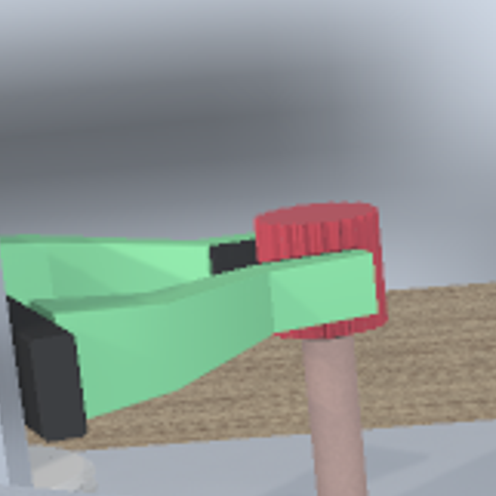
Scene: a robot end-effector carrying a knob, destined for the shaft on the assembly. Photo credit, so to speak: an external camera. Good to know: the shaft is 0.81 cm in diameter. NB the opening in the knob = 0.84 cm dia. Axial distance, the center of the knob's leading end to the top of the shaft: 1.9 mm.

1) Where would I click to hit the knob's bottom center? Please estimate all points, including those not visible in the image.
(326, 325)

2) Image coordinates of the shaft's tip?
(327, 334)

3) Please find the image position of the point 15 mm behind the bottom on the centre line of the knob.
(317, 228)

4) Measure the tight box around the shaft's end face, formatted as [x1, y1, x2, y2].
[301, 328, 352, 340]

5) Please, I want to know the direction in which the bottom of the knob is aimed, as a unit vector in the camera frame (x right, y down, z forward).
[0.08, 0.93, 0.36]

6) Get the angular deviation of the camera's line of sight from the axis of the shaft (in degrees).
78°

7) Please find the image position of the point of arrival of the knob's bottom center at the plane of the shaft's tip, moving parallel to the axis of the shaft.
(328, 337)

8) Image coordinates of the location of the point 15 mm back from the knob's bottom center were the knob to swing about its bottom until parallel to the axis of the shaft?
(317, 228)

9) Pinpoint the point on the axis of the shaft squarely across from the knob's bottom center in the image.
(325, 322)
